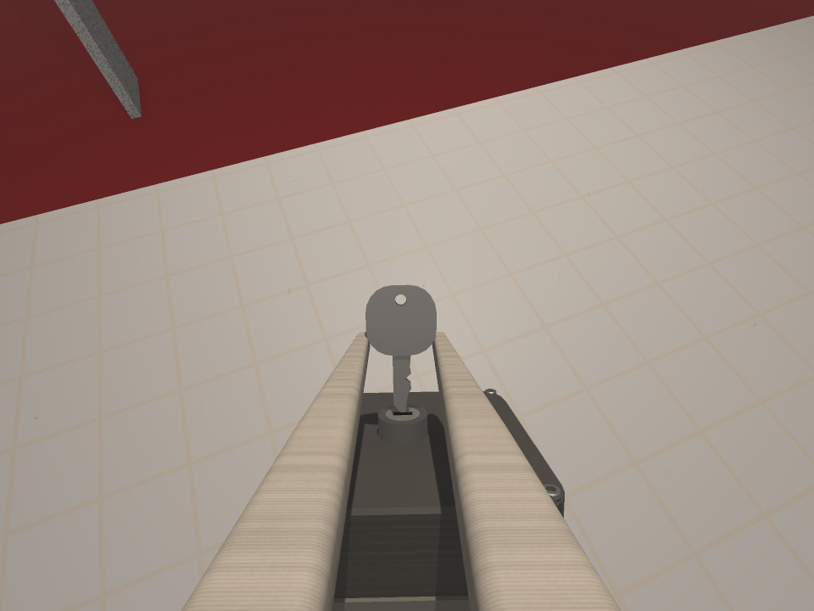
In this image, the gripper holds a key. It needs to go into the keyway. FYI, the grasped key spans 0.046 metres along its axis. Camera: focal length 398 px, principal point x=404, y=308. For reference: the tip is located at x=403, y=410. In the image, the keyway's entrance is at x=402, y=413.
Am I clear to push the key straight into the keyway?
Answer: Yes. It's lined up and straight, so push it straight in.
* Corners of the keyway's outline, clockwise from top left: x=393, y=412, x=412, y=411, x=412, y=415, x=392, y=415
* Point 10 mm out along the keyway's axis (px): x=402, y=387
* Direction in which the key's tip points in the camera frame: [0.02, 0.99, 0.15]
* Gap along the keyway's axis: 1.1 mm
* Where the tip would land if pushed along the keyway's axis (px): x=403, y=413
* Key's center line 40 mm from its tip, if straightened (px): x=400, y=303
